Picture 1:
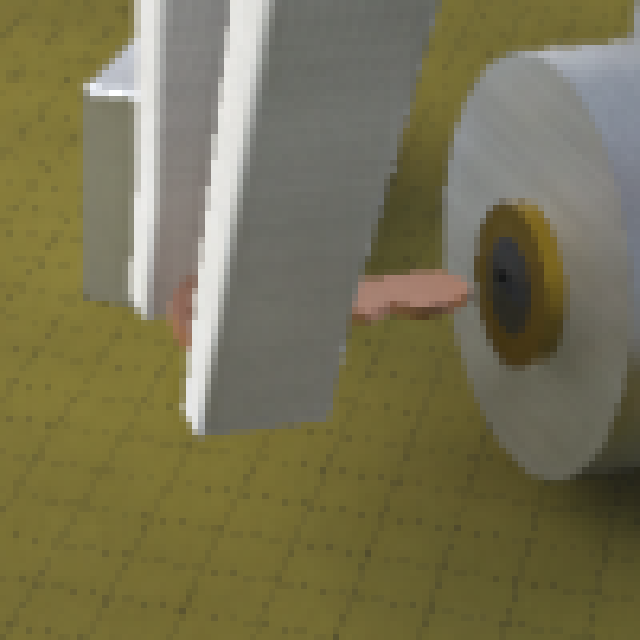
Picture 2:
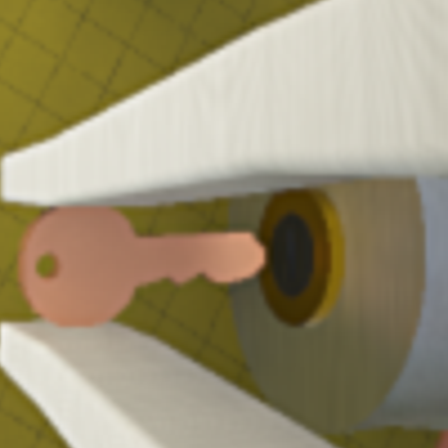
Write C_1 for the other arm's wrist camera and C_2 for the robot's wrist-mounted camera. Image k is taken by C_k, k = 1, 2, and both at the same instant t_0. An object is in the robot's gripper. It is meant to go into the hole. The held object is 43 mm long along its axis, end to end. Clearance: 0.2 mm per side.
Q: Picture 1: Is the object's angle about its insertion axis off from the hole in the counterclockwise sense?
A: No.
